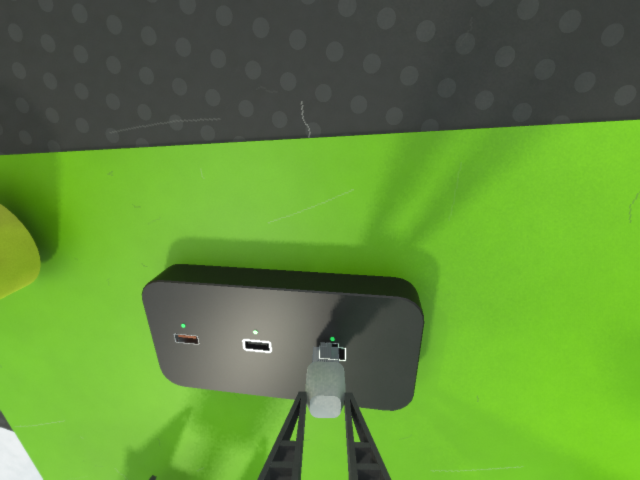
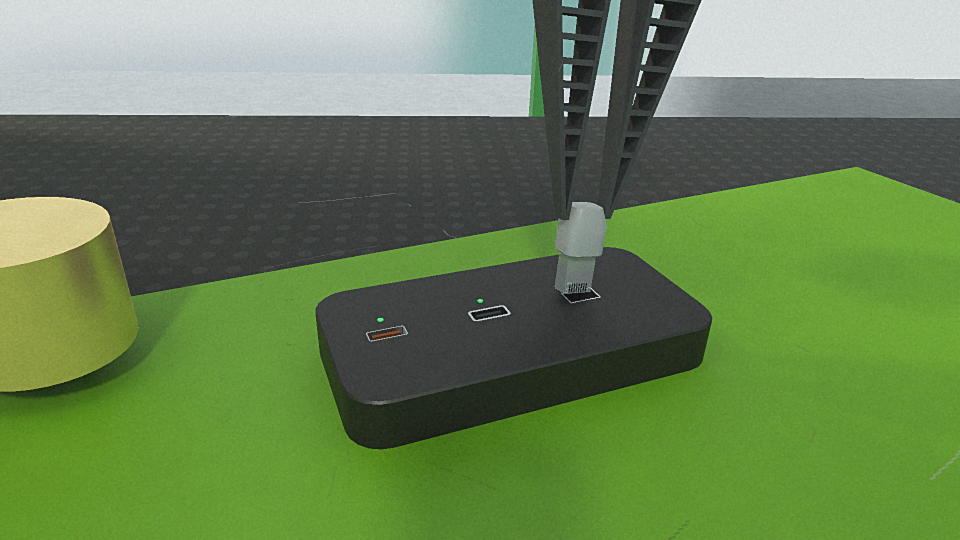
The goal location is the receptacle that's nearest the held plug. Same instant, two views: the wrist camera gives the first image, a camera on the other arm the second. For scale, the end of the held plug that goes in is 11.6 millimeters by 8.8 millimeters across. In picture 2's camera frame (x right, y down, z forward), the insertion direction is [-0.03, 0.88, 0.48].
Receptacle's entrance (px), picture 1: (332, 353)
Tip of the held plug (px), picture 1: (325, 352)
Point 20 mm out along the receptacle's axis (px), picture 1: (327, 387)
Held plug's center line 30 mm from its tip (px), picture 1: (325, 402)
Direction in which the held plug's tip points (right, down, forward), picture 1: [0.02, -0.27, 0.96]
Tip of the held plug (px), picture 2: (572, 290)
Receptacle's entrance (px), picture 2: (580, 295)
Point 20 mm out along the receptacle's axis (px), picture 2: (586, 247)
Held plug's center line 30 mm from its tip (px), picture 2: (584, 211)
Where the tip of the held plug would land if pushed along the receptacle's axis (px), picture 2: (571, 294)
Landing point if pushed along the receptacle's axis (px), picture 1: (326, 349)
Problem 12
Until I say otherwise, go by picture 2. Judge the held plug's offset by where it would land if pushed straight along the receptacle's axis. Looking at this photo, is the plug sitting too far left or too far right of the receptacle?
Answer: It's sitting too far left.
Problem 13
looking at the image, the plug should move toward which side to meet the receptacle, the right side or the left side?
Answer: the right side
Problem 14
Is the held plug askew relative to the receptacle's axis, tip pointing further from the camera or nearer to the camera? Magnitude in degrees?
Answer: Nearer, 9.4°
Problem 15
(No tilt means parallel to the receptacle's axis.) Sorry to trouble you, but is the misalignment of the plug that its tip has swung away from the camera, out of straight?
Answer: No
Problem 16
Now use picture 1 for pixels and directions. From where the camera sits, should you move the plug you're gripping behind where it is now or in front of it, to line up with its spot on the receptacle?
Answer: Behind
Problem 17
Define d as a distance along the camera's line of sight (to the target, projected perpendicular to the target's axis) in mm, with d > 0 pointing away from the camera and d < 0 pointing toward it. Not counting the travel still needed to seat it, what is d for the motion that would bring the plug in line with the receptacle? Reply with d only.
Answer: 1
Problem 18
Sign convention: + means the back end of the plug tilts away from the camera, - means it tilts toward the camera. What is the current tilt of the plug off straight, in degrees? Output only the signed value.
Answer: -7.5
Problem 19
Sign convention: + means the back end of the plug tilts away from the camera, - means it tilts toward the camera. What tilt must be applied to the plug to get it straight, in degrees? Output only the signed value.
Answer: +7.5
